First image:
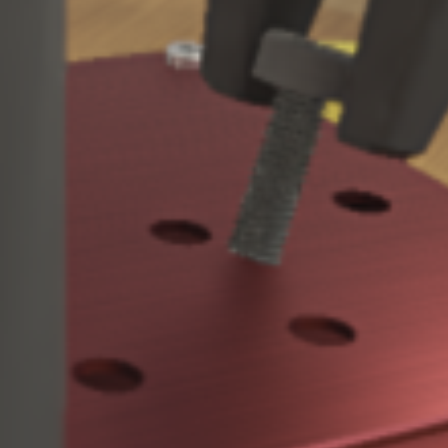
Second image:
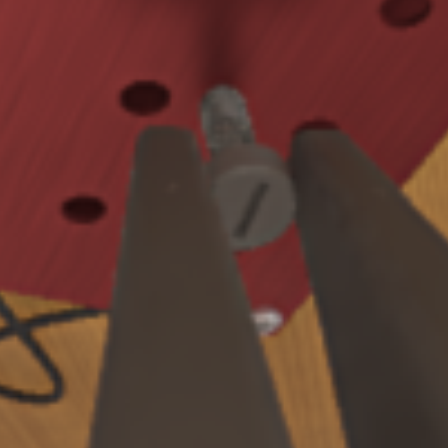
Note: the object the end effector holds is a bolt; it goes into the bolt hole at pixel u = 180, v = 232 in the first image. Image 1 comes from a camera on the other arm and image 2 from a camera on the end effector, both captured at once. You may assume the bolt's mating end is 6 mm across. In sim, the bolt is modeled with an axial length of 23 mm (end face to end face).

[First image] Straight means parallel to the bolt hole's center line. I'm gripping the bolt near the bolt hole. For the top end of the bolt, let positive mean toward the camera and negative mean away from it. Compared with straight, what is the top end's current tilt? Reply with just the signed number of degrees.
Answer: -14
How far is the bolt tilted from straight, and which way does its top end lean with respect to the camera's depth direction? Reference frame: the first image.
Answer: 14 degrees, top end away from the camera
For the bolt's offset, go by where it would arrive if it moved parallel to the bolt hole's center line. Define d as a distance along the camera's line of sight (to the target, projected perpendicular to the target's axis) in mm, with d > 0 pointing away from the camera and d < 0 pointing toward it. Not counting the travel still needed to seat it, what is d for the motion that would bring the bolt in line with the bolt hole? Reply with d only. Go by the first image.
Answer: 5.9
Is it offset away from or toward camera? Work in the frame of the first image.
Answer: Toward
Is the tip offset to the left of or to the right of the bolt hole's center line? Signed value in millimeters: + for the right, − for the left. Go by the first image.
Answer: 7.7
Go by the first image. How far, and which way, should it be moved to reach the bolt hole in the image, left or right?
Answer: 7.7 mm left
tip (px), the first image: [252, 255]
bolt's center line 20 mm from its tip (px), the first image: [311, 71]
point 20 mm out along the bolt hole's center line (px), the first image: [200, 54]
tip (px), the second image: [220, 106]
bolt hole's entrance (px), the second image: [144, 98]
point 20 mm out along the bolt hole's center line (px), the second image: [153, 226]
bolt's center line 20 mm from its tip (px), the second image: [246, 196]
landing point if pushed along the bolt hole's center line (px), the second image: [220, 100]
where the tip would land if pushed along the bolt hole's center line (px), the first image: [251, 264]
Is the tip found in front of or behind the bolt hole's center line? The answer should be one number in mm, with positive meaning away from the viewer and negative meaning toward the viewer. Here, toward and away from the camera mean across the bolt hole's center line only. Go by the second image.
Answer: 1.8
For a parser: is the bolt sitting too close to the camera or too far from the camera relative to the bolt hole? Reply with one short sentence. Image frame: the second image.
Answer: It is too far from the camera.
